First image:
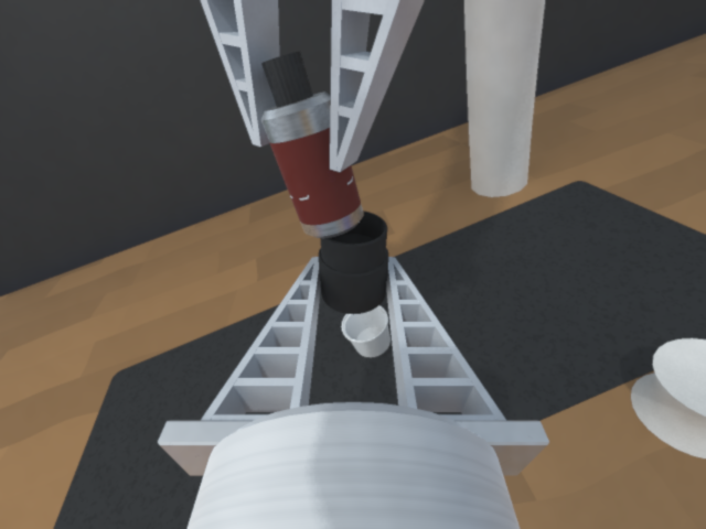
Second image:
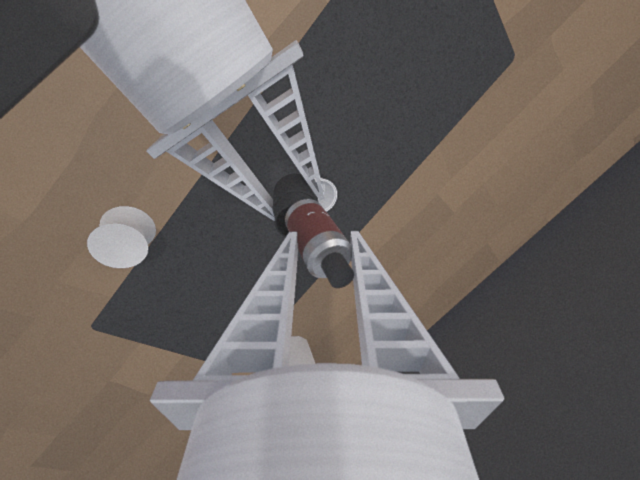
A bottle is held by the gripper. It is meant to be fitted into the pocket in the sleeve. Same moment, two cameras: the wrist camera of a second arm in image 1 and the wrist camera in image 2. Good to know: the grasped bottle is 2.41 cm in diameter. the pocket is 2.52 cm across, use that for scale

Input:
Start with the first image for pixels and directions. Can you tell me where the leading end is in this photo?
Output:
(334, 224)
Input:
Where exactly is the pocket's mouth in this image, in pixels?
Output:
(353, 226)
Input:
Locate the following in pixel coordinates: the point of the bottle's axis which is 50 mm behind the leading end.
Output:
(288, 81)
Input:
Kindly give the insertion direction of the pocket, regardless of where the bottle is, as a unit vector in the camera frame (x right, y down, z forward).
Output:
[0.00, 0.78, 0.63]
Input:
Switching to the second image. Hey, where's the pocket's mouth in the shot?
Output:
(296, 222)
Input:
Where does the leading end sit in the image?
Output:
(303, 215)
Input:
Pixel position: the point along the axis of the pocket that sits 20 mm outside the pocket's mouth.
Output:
(297, 243)
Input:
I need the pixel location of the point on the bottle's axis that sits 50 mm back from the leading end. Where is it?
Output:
(337, 269)
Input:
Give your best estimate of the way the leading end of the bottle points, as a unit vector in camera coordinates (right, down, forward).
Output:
[-0.35, -0.57, 0.74]
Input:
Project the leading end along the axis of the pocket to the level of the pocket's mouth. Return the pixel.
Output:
(303, 213)
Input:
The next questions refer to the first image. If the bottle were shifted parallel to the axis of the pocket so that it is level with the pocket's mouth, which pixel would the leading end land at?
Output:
(335, 231)
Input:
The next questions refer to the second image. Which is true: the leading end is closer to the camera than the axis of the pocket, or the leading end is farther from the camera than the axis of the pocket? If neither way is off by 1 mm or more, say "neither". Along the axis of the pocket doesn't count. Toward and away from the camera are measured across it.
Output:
Closer
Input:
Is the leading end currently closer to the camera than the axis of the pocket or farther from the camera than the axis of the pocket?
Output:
Closer
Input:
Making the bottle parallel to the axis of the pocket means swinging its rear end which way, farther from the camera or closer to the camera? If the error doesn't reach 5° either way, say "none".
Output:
none
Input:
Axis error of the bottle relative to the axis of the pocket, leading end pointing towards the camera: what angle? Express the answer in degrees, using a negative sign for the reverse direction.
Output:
-2
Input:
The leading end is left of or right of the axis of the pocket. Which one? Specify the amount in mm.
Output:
Right, 4.6 mm
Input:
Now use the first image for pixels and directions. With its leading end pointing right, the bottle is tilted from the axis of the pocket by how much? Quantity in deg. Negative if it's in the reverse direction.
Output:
14
